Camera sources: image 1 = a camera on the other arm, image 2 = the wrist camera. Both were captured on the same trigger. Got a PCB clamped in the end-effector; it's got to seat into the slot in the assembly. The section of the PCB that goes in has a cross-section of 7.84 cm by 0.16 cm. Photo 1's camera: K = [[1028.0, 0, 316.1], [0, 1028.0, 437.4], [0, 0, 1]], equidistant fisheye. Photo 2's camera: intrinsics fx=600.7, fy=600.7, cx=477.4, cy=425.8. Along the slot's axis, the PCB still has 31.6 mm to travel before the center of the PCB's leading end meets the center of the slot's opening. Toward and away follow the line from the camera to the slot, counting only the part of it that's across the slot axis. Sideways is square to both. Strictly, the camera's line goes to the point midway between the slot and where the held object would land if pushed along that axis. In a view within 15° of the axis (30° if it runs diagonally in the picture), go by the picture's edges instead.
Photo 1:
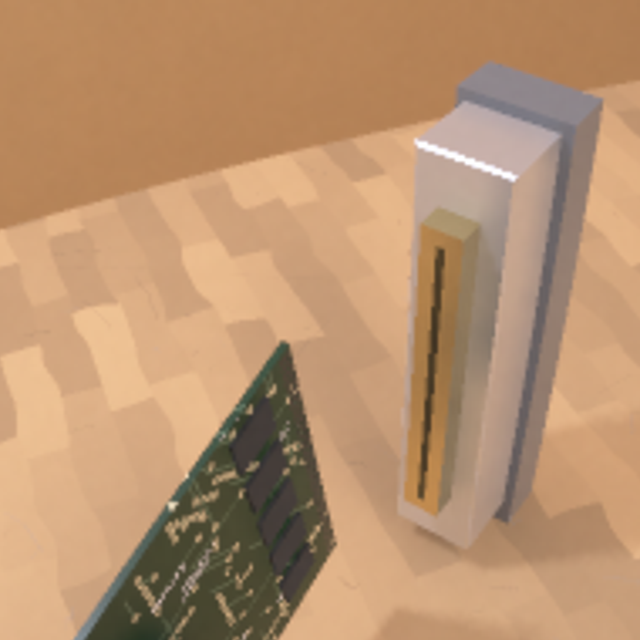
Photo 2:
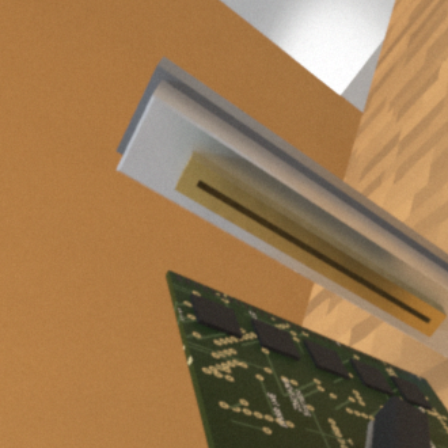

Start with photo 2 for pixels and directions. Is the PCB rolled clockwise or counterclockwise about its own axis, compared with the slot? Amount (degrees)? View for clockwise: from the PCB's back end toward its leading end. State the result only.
0 degrees

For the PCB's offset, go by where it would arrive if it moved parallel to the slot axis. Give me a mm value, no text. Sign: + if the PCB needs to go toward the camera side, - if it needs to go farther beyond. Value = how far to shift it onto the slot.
6.8

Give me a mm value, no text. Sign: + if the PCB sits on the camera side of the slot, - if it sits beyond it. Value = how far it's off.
-6.8

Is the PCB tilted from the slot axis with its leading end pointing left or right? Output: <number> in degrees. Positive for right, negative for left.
-11

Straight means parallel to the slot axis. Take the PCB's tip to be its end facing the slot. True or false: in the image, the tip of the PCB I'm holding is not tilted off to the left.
False

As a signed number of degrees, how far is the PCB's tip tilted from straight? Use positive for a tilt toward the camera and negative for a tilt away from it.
+3°

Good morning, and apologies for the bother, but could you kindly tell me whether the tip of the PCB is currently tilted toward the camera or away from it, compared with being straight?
Toward
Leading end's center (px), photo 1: [313, 457]
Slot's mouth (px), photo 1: [430, 388]
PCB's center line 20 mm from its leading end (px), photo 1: [264, 533]
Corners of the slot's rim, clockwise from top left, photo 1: [435, 251], [444, 254], [424, 497], [417, 493]
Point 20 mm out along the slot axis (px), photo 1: [381, 443]
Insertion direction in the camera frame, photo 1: [0.58, -0.61, 0.54]
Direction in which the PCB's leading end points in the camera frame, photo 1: [0.49, -0.76, 0.42]
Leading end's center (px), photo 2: [317, 335]
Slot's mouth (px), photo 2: [328, 260]
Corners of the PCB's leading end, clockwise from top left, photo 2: [176, 272], [421, 376], [418, 380], [173, 278]
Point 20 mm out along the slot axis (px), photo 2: [333, 290]
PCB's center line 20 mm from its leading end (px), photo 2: [339, 376]
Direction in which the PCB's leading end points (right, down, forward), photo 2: [-0.45, -0.61, 0.65]
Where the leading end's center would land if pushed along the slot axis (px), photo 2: [310, 284]
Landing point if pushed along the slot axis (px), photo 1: [395, 370]
